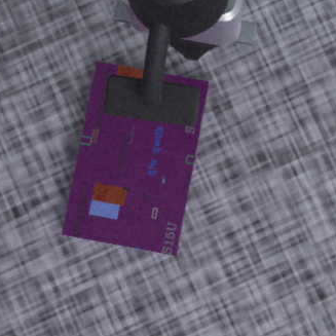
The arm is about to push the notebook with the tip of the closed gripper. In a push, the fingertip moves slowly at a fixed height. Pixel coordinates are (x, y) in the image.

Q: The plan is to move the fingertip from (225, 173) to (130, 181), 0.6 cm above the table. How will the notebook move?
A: It slides, and turns clockwise by about 20° (seen from above).
